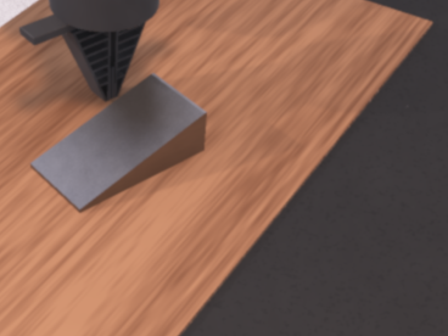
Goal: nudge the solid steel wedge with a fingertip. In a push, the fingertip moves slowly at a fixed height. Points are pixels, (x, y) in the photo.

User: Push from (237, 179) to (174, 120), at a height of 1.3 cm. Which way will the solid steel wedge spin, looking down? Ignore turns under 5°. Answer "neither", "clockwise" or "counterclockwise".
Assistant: counterclockwise
